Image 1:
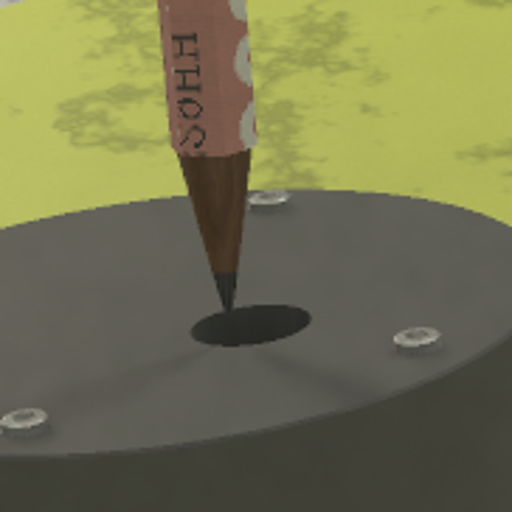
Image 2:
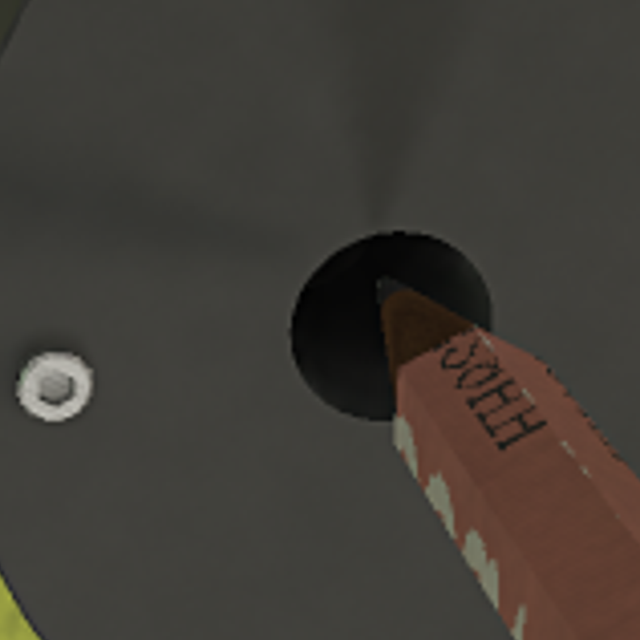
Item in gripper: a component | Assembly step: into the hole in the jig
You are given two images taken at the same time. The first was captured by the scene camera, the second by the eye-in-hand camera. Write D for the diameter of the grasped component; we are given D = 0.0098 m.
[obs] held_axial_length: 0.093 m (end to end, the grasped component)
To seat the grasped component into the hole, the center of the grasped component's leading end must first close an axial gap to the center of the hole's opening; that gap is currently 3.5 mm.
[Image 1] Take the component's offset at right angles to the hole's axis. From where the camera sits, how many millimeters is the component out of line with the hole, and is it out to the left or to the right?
2.2 mm, to the left
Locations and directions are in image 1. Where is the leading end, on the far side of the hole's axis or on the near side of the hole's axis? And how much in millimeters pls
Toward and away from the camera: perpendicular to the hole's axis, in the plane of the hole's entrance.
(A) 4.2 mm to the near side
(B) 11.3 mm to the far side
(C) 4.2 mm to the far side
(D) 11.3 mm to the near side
A
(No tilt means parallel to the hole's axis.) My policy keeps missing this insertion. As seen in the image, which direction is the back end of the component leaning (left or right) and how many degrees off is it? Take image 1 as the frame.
Right, 3 degrees
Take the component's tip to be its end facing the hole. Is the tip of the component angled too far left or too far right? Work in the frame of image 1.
Too far left
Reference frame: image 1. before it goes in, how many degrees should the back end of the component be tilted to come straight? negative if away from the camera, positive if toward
+2°
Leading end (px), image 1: (228, 310)
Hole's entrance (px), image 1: (250, 325)
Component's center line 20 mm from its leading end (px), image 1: (213, 132)
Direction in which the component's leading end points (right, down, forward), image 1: [0.08, 0.91, 0.41]
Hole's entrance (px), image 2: (391, 327)
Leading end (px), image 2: (384, 283)
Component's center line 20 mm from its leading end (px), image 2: (476, 413)
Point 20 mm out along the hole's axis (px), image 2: (483, 442)
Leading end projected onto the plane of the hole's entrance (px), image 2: (370, 266)
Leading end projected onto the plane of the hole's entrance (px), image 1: (232, 339)
